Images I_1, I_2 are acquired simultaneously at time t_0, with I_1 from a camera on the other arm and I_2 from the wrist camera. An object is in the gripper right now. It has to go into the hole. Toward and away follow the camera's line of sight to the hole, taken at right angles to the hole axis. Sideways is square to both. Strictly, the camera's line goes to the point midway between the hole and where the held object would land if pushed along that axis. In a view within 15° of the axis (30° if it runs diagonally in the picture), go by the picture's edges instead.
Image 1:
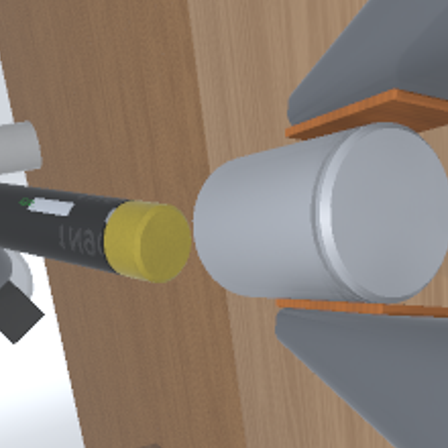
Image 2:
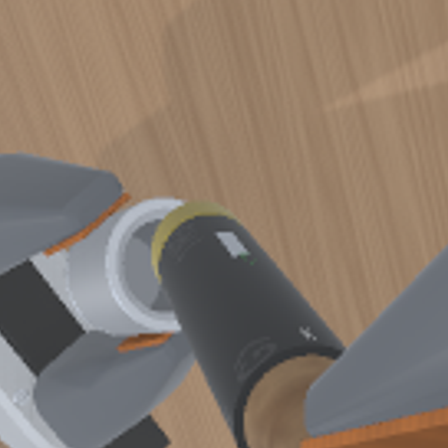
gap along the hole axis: 30.8 mm
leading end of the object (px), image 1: (166, 244)
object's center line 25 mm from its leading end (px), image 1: (95, 232)

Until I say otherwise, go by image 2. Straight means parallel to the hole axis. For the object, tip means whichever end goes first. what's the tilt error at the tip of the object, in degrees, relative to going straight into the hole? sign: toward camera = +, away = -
-14°

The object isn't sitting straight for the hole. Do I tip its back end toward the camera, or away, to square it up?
Away

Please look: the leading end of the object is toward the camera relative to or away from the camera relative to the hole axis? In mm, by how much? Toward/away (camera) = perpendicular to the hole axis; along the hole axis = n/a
toward, 3.8 mm

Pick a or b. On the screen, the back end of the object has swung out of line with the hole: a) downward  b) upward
a

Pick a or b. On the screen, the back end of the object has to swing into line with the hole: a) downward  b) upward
b
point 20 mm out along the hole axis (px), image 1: (202, 232)
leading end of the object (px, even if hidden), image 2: (199, 252)
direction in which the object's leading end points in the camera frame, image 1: [0.77, 0.21, -0.61]
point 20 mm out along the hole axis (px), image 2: (200, 257)
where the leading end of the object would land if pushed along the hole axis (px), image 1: (238, 239)
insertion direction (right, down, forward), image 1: [0.53, 0.09, -0.84]
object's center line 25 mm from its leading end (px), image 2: (222, 287)
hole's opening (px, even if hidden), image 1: (252, 227)
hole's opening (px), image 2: (168, 265)
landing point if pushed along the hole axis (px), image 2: (149, 264)
